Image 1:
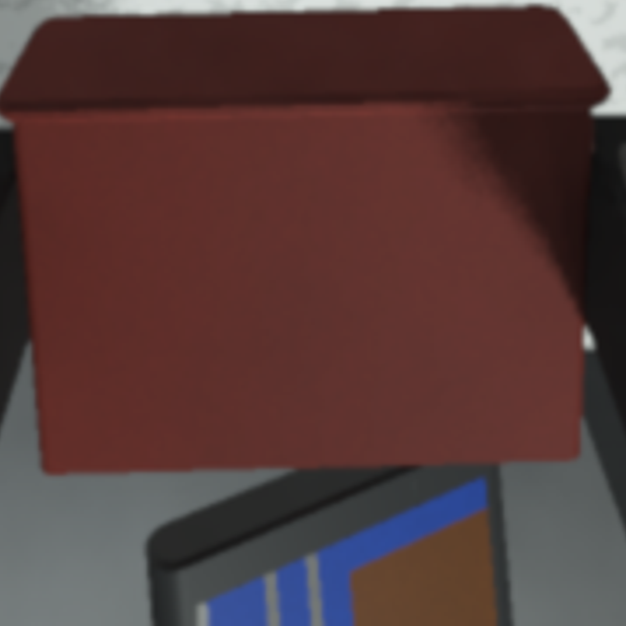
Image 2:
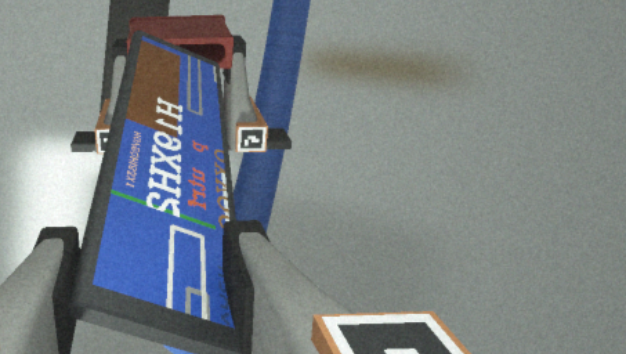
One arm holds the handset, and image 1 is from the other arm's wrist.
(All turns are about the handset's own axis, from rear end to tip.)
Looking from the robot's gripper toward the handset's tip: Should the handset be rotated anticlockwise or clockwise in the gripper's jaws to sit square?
Anticlockwise

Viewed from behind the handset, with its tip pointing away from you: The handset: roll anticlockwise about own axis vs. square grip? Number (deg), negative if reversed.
-25
